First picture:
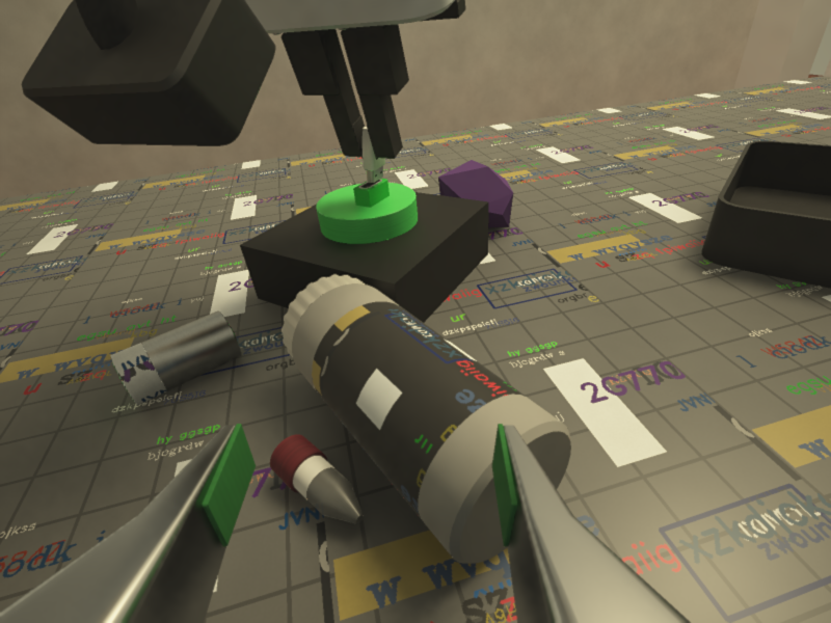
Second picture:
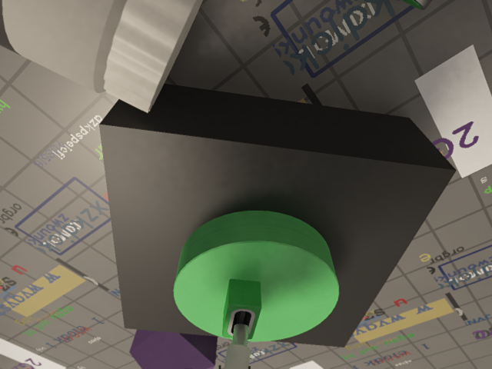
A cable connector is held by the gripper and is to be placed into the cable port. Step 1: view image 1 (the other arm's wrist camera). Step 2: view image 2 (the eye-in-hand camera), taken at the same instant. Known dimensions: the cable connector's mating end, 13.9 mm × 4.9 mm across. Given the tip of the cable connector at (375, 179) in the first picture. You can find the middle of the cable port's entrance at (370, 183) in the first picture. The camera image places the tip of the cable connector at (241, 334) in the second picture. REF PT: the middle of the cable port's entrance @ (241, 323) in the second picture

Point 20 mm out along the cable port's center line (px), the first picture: (365, 147)
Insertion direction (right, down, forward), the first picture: [0.08, 0.82, 0.57]
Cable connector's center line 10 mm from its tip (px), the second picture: (237, 364)
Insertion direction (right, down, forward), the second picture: [0.01, -0.59, 0.80]
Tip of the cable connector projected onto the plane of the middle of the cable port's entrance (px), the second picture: (241, 333)
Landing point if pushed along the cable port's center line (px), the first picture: (375, 180)
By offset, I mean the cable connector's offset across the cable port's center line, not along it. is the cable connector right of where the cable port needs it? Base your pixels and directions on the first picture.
yes
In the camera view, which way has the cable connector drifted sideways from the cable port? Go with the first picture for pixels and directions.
To the right
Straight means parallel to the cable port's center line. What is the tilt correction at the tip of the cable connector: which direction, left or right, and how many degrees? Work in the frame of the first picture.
Right, 5°
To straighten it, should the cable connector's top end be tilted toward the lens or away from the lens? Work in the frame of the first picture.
Away from the lens, 2 degrees.
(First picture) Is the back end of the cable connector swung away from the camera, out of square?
No
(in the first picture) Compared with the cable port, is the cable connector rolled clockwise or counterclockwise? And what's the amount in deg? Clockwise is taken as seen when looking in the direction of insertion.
7° counterclockwise
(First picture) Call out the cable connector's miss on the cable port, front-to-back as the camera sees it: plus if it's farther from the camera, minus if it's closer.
+5.1 mm
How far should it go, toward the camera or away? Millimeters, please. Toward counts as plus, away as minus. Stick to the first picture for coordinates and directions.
+5.1 mm
